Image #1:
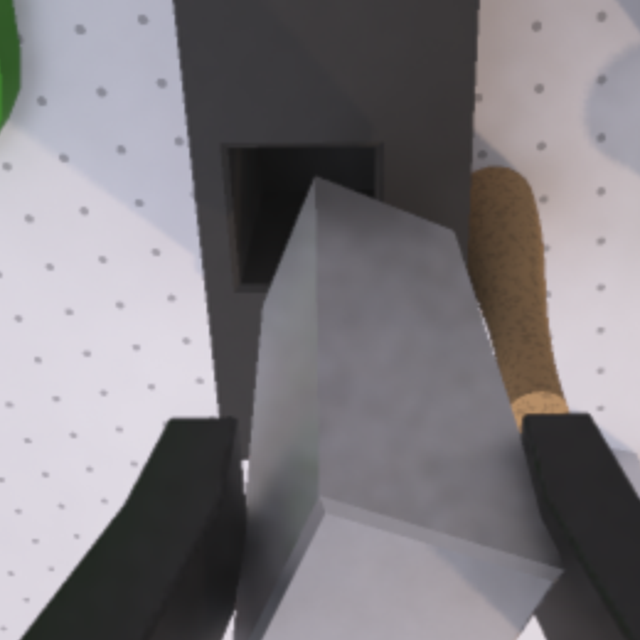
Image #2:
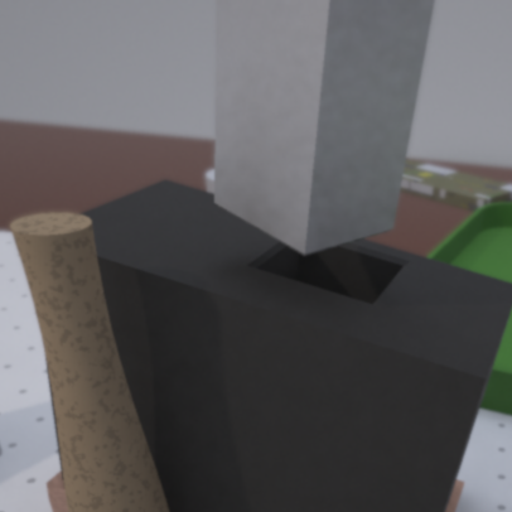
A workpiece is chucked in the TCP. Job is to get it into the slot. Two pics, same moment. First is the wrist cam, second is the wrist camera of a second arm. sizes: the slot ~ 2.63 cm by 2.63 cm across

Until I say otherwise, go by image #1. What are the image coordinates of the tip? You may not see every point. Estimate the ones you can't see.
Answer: (356, 266)

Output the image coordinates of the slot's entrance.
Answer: (305, 220)

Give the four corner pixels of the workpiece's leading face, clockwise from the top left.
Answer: (318, 181), (445, 231), (391, 343), (270, 300)

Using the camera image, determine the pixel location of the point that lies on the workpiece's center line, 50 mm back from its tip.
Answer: (371, 420)

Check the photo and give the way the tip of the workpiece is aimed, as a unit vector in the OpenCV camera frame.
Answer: [-0.06, -0.54, 0.84]

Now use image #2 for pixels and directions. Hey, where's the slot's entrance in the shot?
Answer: (334, 263)

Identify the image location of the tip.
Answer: (305, 220)

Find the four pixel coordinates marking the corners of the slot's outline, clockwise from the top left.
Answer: (254, 265), (301, 230), (405, 261), (371, 301)

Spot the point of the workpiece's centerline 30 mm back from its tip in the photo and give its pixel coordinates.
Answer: (321, 53)

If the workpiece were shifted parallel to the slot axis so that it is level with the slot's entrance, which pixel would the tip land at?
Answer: (299, 271)

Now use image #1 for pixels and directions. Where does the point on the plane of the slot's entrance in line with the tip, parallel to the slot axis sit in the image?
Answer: (356, 242)

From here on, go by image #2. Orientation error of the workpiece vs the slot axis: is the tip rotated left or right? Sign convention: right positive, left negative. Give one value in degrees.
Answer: 0.8

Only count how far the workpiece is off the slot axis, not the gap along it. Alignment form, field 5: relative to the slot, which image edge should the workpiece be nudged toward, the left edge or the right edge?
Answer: Right edge

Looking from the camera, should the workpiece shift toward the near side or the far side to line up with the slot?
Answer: Far side

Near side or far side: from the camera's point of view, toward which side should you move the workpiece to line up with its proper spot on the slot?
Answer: Far side

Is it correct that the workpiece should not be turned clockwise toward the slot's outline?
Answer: Yes

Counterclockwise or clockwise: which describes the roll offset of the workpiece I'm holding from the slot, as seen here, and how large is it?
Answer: Clockwise, 23.6°.

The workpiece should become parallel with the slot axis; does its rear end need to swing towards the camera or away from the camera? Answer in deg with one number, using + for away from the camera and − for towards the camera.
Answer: 2.4

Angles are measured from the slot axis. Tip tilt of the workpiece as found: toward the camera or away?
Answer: As found, the tip is tilted 2.4° away from the camera.

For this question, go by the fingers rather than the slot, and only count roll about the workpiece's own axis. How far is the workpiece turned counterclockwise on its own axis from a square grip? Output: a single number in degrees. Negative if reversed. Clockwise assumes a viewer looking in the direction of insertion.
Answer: -23.6

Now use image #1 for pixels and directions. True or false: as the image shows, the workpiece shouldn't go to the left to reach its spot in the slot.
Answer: False

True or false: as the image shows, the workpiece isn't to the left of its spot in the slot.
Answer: True

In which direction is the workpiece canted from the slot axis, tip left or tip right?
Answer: left

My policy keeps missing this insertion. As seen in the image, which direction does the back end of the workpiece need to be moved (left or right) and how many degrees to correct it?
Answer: Left, 2.6 degrees
